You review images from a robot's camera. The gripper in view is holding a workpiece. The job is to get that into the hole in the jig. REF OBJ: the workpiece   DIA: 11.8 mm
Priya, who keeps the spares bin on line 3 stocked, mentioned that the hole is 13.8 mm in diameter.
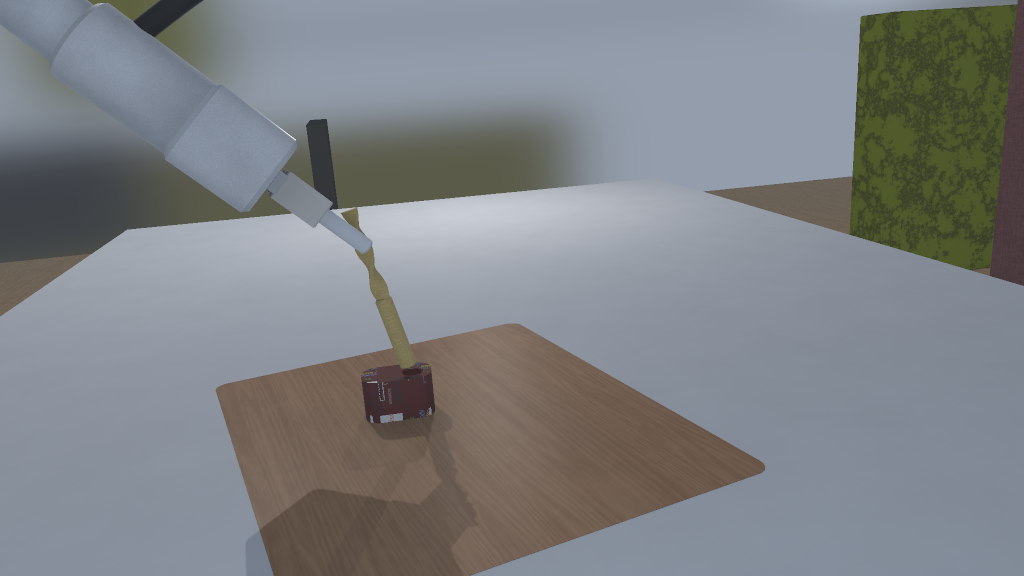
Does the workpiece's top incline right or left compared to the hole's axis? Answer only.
Left

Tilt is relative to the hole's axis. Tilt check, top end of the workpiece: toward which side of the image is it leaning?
Left

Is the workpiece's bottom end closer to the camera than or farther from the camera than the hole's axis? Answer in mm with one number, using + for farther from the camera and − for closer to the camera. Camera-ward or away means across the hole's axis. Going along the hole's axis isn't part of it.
-3

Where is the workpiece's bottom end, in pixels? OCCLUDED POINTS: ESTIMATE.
x=409, y=365

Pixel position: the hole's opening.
x=412, y=371

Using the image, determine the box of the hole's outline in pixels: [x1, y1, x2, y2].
[402, 367, 421, 375]

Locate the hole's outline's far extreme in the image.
x=411, y=368

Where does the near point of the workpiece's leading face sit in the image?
x=409, y=368

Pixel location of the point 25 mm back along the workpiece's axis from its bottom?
x=396, y=334

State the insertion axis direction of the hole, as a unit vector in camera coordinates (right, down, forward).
[0.07, 0.96, 0.27]

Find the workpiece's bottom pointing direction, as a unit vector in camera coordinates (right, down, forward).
[0.31, 0.91, 0.26]

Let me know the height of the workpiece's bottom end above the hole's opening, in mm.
5

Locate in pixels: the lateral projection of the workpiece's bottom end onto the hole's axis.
x=411, y=364

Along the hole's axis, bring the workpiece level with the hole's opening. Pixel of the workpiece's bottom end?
x=409, y=372

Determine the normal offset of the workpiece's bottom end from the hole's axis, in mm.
3
